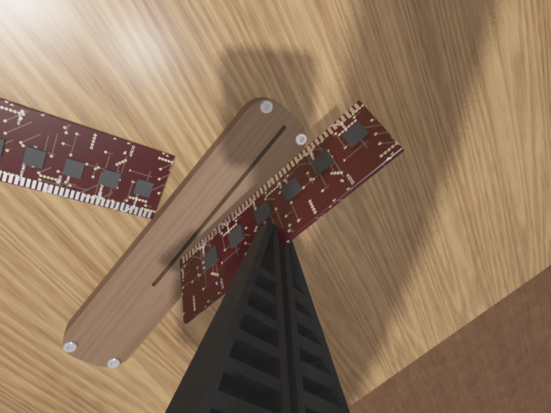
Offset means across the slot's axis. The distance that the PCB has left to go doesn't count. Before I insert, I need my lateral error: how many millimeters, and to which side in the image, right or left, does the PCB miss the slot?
12.9 mm, right
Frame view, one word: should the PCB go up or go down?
down
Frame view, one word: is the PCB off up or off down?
up
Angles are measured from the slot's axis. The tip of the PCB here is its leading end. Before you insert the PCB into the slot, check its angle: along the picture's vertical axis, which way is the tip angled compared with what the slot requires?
Up
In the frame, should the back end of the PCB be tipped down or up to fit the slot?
up
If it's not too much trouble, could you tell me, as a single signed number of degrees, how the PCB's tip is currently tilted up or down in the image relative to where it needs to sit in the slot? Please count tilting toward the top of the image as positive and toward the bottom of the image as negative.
+18°
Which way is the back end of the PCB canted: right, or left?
It's canted left.
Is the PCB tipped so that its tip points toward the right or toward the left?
Its tip points toward the right.
